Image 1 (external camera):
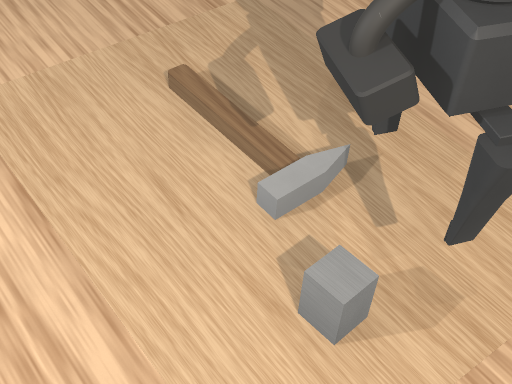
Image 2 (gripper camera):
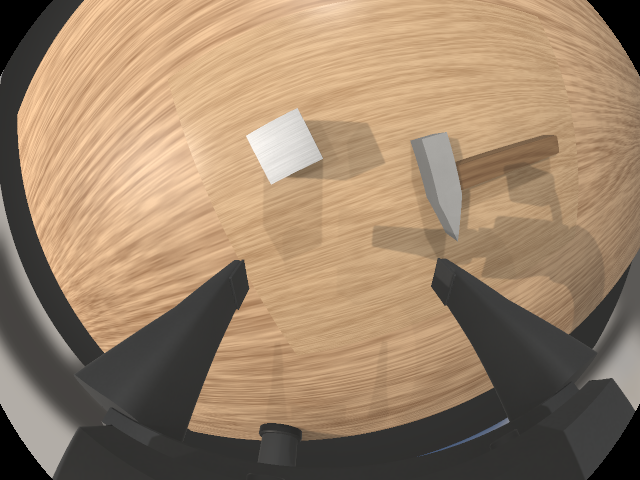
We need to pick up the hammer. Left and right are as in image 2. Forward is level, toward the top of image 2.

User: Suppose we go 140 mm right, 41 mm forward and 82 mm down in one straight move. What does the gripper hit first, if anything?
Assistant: The hammer
